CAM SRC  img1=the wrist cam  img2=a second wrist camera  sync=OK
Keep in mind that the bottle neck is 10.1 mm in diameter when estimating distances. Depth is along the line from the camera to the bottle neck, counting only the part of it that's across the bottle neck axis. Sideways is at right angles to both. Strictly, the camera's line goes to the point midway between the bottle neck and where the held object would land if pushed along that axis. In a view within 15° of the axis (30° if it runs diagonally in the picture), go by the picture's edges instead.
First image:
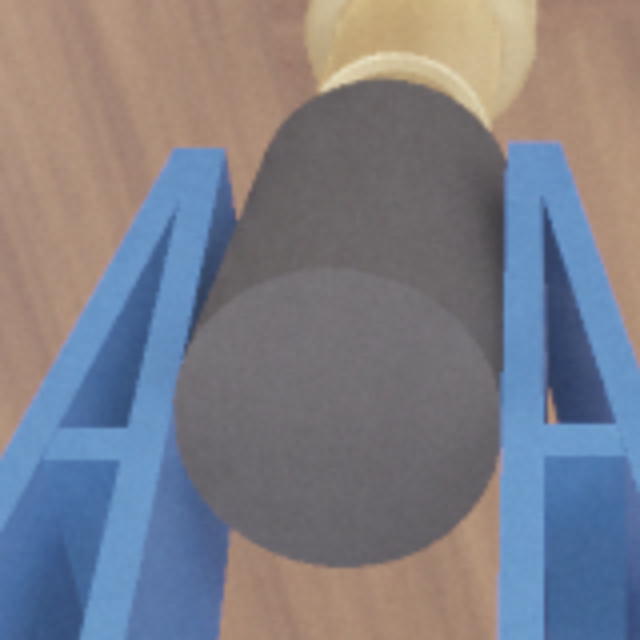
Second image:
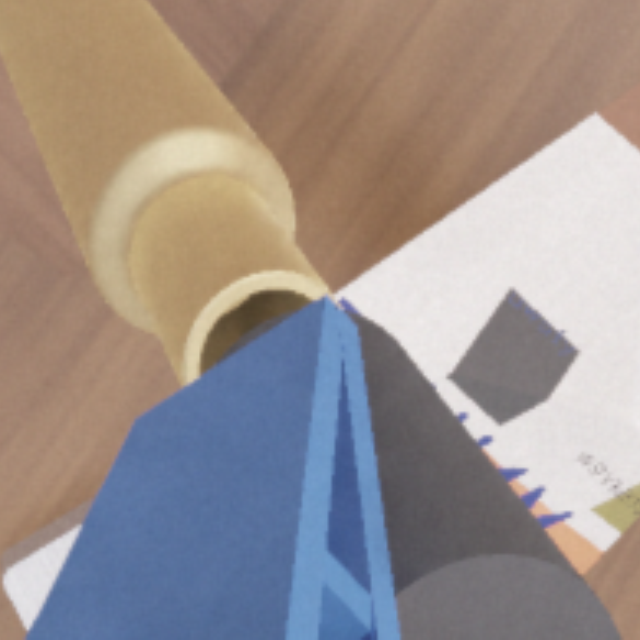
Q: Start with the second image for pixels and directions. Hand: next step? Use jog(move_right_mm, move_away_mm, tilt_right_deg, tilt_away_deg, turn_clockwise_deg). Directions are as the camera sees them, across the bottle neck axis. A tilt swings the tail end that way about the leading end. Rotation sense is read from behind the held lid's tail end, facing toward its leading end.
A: jog(0.2, 0.0, 0, 0, 0)
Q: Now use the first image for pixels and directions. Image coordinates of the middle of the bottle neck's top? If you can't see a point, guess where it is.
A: (397, 142)
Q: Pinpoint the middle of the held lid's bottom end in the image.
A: (385, 200)
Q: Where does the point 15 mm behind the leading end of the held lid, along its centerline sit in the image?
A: (358, 322)
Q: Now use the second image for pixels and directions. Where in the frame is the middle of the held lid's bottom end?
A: (306, 429)
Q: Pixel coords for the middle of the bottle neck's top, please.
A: (269, 359)
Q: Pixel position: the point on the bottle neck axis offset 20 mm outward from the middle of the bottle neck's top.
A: (378, 544)
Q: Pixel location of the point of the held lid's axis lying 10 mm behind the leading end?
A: (364, 527)
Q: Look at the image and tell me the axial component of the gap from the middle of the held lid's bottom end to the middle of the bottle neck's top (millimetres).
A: 8.2
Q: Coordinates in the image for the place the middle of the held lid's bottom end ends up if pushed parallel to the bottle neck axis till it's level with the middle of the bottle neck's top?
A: (266, 362)
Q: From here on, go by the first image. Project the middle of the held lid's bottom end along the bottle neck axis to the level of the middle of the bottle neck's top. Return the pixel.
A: (397, 146)
